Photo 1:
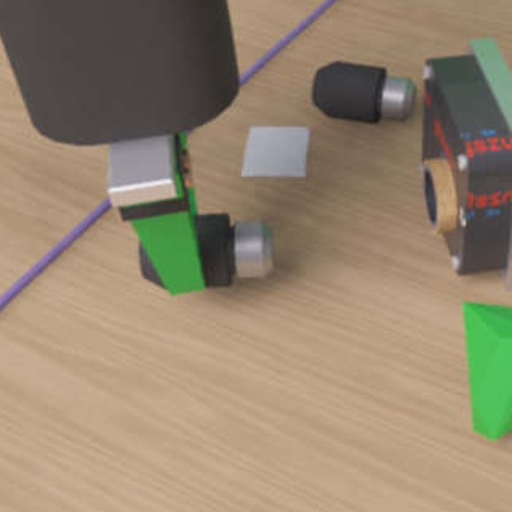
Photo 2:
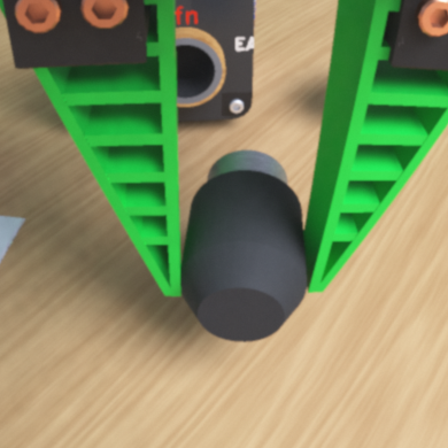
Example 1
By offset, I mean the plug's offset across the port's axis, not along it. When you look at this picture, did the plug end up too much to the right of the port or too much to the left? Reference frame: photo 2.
right
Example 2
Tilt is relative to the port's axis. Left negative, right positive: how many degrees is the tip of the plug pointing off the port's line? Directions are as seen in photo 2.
6.9°
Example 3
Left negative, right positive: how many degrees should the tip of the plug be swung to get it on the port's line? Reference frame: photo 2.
-6.9°
